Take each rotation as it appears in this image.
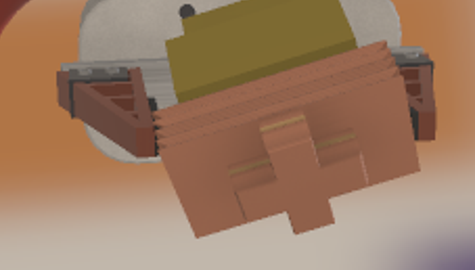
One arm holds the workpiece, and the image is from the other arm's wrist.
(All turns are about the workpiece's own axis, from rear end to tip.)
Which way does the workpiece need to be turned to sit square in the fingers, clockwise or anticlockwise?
Clockwise
